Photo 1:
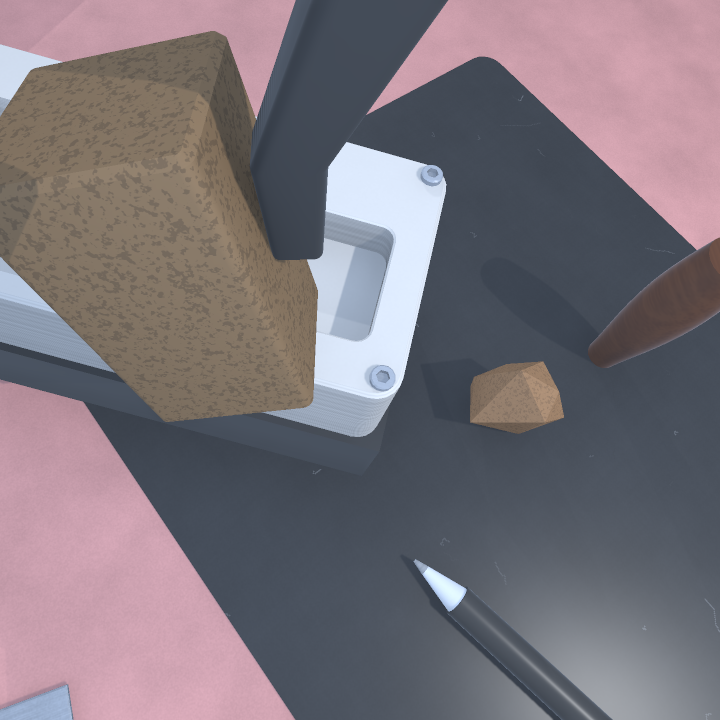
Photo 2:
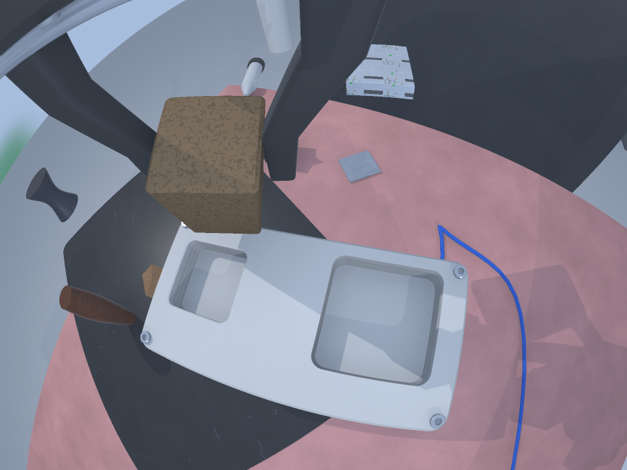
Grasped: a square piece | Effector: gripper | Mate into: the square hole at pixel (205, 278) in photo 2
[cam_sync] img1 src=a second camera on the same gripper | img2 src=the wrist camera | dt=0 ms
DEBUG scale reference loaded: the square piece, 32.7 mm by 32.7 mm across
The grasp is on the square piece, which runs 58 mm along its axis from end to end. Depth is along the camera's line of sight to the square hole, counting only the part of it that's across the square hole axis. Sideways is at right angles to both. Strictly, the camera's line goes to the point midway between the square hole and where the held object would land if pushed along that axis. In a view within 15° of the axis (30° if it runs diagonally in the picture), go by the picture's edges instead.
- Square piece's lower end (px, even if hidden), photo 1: (245, 353)
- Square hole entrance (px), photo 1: (317, 266)
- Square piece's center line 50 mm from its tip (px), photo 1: (126, 156)
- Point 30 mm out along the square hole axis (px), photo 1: (323, 196)
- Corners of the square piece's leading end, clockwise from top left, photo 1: (192, 309), (314, 293), (308, 405), (168, 419)
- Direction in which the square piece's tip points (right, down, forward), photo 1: [0.18, 0.56, 0.81]
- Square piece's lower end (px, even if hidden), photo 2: (228, 200)
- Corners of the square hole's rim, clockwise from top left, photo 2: (189, 238), (248, 251), (225, 324), (166, 302)
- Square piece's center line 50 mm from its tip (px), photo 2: (209, 150)
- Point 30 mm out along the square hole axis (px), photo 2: (172, 257)
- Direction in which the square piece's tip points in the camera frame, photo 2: [-0.18, 0.19, 0.97]
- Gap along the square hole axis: 17.0 mm
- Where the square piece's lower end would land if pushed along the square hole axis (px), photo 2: (240, 216)
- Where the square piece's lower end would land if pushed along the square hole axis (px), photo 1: (250, 378)
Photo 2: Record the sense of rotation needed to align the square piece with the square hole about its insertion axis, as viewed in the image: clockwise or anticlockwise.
clockwise
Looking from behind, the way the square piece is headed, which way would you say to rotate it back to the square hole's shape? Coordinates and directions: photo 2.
Clockwise.
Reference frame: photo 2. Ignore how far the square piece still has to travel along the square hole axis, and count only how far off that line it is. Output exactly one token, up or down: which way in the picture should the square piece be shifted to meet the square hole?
down
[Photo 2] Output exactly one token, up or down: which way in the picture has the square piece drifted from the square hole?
up
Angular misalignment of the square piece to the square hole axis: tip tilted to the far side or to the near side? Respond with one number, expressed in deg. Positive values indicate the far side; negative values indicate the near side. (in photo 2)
21.9
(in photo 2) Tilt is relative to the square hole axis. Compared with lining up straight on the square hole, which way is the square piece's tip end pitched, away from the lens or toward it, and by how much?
Away from the lens, 21.9°
